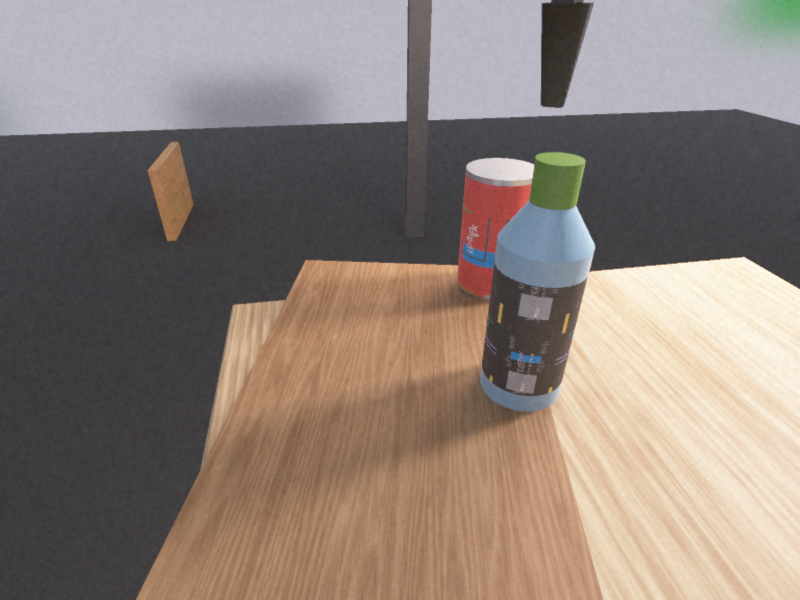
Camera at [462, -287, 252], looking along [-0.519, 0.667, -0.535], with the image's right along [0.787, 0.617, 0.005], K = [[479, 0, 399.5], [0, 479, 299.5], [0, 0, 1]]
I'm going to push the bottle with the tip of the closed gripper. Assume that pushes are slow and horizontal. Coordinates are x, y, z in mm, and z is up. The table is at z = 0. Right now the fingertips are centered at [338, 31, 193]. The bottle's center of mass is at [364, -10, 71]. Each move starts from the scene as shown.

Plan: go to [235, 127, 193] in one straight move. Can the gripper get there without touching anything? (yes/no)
yes

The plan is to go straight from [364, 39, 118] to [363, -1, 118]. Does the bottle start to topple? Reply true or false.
true

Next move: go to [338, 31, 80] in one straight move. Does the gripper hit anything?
Yes.

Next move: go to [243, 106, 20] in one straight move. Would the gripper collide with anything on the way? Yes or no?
Yes

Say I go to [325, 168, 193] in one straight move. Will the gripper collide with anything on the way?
No.
